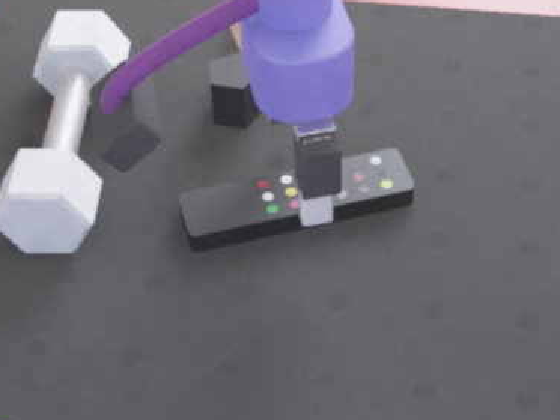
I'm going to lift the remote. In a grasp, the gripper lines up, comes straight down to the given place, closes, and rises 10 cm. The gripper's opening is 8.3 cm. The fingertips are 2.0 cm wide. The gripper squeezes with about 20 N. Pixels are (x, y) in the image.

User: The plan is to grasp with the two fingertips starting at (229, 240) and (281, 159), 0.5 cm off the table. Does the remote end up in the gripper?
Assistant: No.
